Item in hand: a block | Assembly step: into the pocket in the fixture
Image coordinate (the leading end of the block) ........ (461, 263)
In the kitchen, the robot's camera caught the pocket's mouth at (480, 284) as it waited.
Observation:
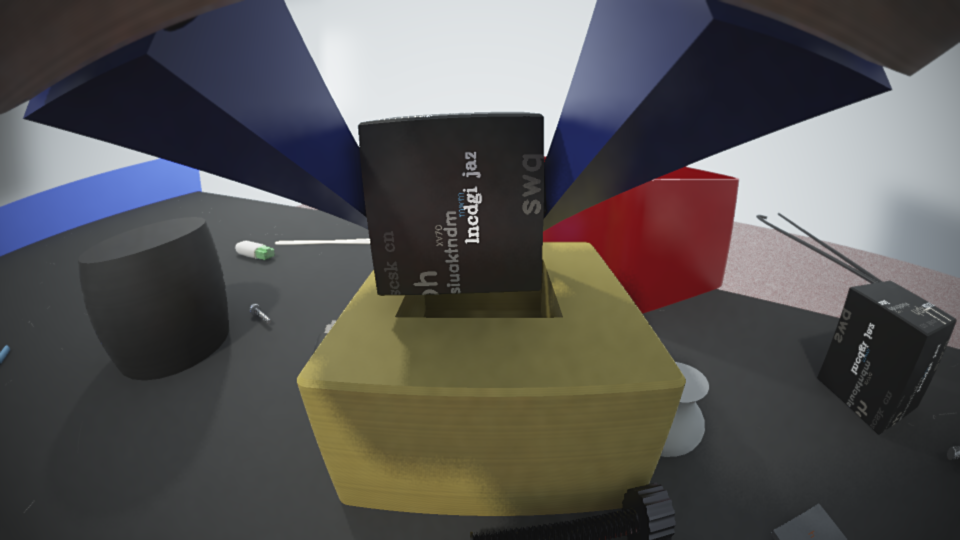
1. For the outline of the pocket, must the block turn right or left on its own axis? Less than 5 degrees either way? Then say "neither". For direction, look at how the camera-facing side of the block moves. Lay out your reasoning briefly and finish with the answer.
Across its leading end, its midline runs from (394, 265) to (528, 260)
Matched to the pocket, that would run from (395, 264) to (528, 262)
So it's rolled about 2° right
Answer: neither
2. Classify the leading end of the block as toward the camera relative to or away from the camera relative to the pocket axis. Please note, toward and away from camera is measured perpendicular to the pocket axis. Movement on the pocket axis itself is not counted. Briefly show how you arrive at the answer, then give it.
Leading end at (461, 263), pocket at (480, 284)
Gap along the axis ≈ 7.5 mm
Pushed straight in, it lands at (461, 282)
Its miss has a component of 1.6 px away from the camera
Scale that way ≈ 1.12 px/mm
Offset = 1.6 / 1.12 = 1.4 mm
Answer: Away
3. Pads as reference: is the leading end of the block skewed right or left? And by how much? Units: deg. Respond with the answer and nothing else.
Right, 1 degree
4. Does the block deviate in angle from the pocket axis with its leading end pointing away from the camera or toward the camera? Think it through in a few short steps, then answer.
If it were straight, the block would be seen about 70° from end-on
It's seen about 68° from end-on
Its back end leans 70 - 68 = 2° toward the camera, so its leading end points away from the camera
Answer: Away
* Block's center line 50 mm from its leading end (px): (454, 116)
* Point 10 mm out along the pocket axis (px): (480, 257)
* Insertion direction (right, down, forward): [0.01, 0.93, 0.36]
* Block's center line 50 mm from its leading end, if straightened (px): (457, 116)
